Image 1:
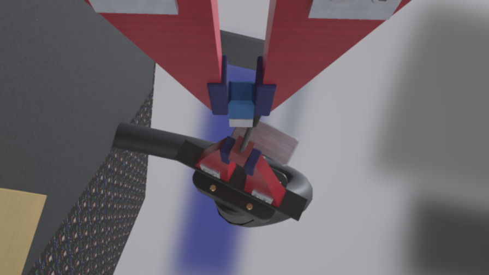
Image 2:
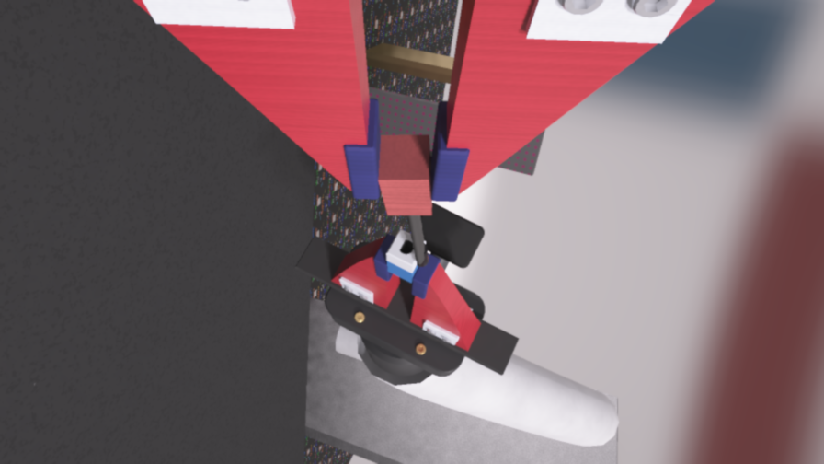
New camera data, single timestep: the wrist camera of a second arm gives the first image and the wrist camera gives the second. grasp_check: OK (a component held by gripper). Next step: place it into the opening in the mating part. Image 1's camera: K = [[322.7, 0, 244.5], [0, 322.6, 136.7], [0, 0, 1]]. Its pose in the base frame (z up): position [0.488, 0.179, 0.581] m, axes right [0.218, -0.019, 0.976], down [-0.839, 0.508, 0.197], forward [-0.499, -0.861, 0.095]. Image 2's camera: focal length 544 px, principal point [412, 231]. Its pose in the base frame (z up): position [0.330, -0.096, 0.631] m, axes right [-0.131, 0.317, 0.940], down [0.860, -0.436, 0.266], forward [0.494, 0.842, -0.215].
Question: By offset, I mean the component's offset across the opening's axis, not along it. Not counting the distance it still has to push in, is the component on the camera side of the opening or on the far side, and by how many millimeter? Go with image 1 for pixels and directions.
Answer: On the far side, 2.7 mm.
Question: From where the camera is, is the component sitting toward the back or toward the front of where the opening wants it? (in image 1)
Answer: back
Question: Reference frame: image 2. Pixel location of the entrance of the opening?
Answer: [406, 247]
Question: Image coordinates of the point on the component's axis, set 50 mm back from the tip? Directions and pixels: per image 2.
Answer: [409, 191]
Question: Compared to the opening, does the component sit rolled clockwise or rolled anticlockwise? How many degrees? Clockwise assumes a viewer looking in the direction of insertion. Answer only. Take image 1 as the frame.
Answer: Anticlockwise, 25.5°
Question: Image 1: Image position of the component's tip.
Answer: [256, 114]
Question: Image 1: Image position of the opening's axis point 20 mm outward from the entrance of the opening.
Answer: [240, 132]
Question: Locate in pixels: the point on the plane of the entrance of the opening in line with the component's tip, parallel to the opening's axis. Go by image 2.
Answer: [421, 261]
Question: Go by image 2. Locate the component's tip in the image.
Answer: [421, 260]
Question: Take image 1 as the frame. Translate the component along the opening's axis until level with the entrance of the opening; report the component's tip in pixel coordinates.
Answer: [256, 112]
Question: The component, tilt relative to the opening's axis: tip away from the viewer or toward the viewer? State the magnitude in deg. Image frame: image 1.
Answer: Away, 0.9°
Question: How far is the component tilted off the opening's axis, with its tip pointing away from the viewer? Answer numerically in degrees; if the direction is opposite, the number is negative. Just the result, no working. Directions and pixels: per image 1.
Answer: +0.9
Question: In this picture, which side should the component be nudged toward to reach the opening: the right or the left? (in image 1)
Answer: It should be nudged toward the left.
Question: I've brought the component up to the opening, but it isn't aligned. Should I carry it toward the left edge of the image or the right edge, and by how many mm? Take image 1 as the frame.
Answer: The left edge, 6.5 mm
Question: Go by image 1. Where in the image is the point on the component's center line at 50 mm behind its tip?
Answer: [242, 148]
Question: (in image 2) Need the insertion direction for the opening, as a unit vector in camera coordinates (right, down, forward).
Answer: [-0.02, 0.33, 0.94]
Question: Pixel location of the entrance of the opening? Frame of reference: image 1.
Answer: [241, 116]
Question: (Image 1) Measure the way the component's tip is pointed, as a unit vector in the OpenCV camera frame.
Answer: [0.13, -0.34, -0.93]
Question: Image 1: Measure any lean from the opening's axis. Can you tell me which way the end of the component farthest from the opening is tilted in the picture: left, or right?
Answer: Left
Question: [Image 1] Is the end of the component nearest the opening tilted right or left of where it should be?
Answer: right
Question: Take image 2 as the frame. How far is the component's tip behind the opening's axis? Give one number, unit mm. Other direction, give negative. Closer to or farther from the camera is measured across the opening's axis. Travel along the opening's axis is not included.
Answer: -4.7
